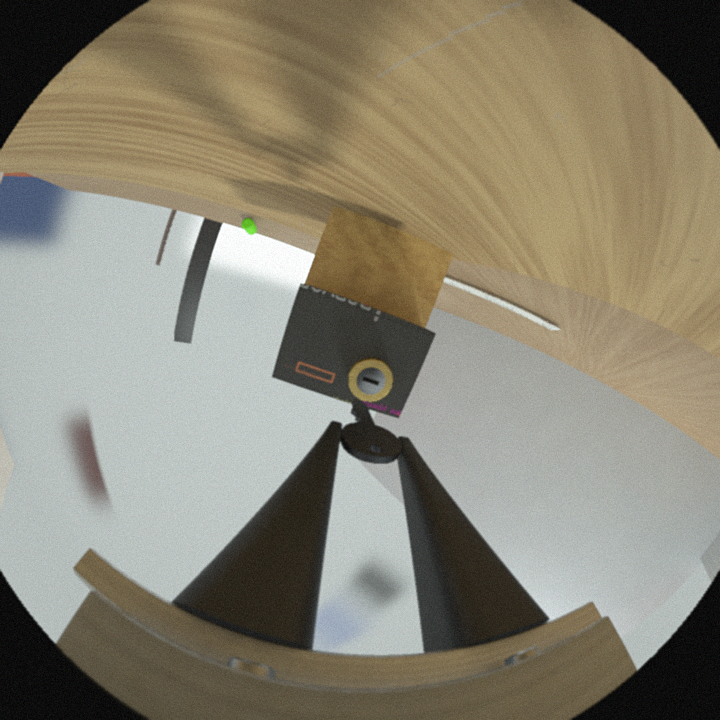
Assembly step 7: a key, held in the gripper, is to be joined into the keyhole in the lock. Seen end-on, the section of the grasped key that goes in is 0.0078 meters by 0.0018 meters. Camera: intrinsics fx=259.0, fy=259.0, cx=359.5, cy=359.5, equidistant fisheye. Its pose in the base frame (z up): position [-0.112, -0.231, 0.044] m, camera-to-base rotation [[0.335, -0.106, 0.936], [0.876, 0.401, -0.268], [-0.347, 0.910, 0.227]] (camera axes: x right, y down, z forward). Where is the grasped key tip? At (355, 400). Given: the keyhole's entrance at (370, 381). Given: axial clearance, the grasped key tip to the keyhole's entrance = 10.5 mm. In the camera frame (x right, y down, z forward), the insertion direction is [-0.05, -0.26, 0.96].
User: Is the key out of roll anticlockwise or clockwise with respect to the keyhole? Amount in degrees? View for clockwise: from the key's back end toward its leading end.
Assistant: 6° anticlockwise
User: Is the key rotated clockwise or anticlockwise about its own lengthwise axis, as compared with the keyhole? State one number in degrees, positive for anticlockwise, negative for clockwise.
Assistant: 6
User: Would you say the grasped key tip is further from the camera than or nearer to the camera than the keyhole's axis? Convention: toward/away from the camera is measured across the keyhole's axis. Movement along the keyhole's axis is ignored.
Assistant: Further
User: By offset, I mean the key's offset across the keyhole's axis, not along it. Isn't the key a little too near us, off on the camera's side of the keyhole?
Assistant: No
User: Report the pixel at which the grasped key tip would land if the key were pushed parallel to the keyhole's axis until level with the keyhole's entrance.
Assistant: (355, 392)
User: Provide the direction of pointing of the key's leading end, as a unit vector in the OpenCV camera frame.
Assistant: [-0.17, -0.29, 0.94]
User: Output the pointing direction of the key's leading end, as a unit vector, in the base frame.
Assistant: [0.85, -0.52, 0.01]
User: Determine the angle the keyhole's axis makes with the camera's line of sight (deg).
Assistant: 20
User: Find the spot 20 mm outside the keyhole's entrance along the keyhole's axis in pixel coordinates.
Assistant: (375, 397)
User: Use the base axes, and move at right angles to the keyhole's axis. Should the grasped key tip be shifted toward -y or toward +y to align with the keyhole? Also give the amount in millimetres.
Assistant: 5 mm +y
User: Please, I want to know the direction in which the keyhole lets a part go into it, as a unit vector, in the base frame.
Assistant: [0.91, -0.41, 0.00]
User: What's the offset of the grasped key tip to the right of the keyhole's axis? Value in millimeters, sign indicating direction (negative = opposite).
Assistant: -8
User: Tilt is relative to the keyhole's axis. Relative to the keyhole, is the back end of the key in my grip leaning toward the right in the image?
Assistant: Yes
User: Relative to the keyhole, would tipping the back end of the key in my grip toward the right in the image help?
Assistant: No
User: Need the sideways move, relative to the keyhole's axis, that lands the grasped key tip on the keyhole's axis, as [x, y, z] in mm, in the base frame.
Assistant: [2.1, 4.7, -7.7]
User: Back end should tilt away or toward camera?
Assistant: toward
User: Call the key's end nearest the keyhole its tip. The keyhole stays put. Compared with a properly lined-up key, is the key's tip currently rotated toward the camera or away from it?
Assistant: The tip is rotated 3° toward the camera.
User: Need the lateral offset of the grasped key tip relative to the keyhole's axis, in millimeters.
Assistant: 9
